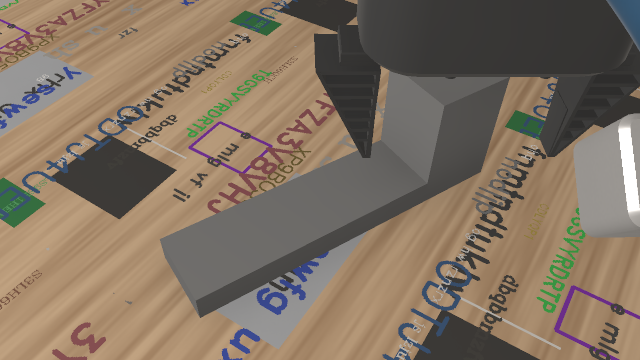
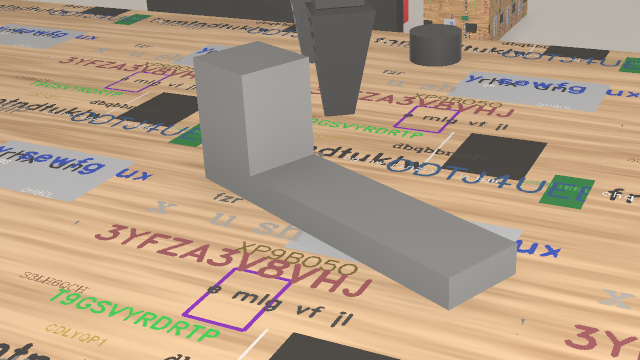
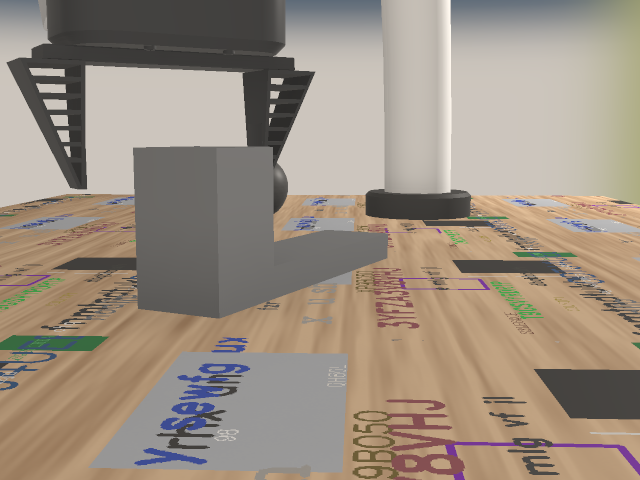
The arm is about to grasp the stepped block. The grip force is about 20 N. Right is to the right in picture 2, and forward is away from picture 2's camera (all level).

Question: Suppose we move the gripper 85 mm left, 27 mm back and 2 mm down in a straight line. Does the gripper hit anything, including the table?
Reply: No.
